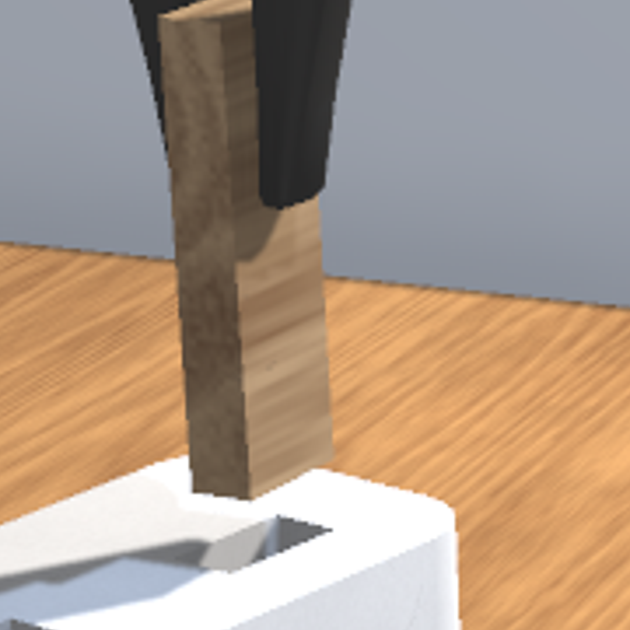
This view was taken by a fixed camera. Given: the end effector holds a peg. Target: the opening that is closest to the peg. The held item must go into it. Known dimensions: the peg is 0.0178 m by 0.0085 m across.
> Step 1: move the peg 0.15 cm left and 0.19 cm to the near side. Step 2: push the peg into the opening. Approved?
No. That move goes the wrong way. Roll the peg 8.4 deg clockwise, as seen from its tail end. Move the peg 0.15 cm left and 0.19 cm to the far side. Then push it straight in.
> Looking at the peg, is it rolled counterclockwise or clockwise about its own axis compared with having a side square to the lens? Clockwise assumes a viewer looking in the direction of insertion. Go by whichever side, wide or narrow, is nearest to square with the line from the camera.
Clockwise
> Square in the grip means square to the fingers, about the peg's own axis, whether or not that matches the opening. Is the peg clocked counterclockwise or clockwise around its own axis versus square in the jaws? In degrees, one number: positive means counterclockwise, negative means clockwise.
8.4
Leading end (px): (263, 476)
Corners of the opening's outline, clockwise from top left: (172, 558), (277, 514), (335, 529), (230, 574)
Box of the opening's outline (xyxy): [172, 514, 335, 574]
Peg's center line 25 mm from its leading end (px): (250, 272)
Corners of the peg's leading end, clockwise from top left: (191, 492), (275, 450), (334, 459), (251, 501)
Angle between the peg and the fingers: 1.8 deg
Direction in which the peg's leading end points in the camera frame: [0.03, 0.93, 0.36]
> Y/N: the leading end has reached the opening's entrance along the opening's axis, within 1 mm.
No
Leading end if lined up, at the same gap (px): (250, 471)
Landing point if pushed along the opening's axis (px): (267, 548)
